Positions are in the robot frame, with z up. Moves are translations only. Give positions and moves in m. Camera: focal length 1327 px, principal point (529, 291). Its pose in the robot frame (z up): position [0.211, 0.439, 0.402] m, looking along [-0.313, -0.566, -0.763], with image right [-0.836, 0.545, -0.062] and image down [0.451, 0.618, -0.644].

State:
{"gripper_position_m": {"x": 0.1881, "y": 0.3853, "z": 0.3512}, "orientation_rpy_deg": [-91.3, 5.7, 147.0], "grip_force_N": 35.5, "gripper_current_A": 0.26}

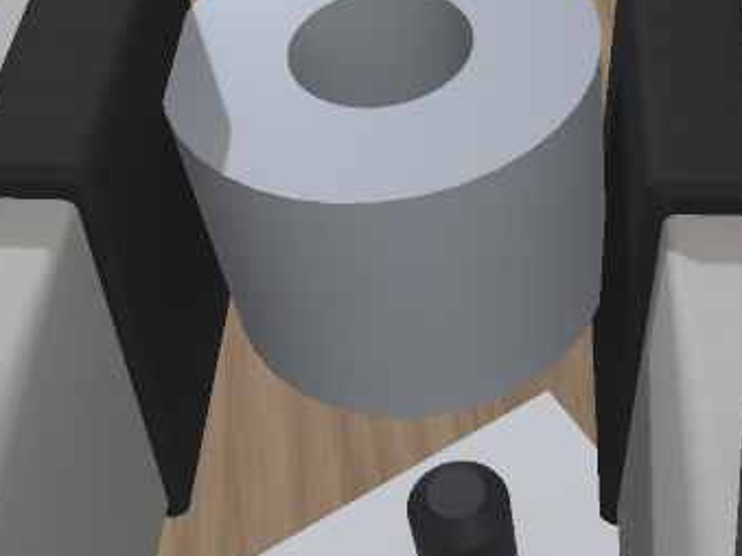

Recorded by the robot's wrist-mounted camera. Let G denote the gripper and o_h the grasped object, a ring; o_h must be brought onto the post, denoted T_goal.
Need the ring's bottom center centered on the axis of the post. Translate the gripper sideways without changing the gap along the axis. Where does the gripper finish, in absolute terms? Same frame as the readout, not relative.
{"x": 0.1887, "y": 0.3851, "z": 0.3512}

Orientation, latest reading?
[-91.3, 5.7, 147.0]
